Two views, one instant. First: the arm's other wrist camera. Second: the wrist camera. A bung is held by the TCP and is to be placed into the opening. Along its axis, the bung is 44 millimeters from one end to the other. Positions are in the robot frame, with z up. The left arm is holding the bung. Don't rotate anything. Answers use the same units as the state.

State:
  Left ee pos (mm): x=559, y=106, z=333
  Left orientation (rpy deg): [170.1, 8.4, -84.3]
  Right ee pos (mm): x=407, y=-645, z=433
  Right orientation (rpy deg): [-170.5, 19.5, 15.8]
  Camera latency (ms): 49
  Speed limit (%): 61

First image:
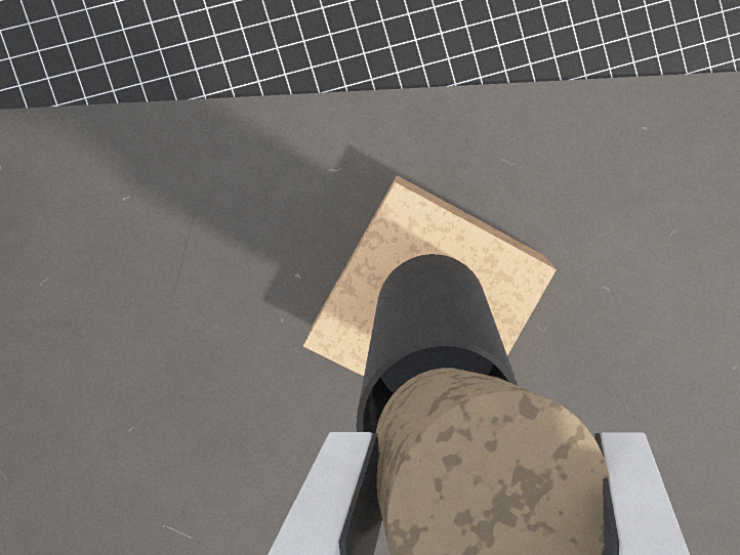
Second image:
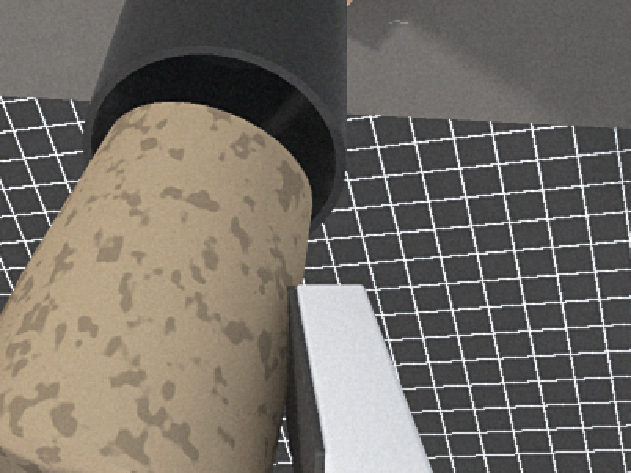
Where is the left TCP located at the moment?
x=559, y=106, z=333
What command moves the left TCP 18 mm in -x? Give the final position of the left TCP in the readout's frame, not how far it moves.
x=541, y=106, z=333
